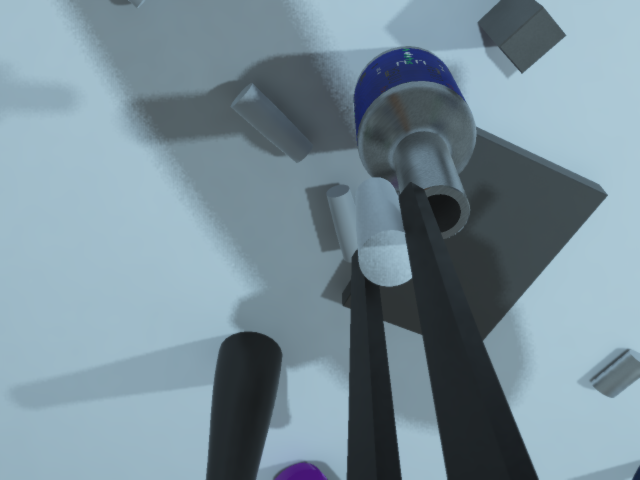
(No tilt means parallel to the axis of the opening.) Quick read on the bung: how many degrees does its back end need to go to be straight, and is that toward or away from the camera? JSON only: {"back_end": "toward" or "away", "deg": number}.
{"back_end": "away", "deg": 8}
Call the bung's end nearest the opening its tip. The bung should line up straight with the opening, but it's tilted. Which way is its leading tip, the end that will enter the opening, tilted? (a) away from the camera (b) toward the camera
a
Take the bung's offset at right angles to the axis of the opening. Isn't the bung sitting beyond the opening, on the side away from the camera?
No
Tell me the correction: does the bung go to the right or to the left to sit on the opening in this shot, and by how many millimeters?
To the right, 18.9 millimeters
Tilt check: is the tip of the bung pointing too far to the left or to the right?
left
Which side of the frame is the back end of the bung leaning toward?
Right
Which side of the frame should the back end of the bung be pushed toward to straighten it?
Left
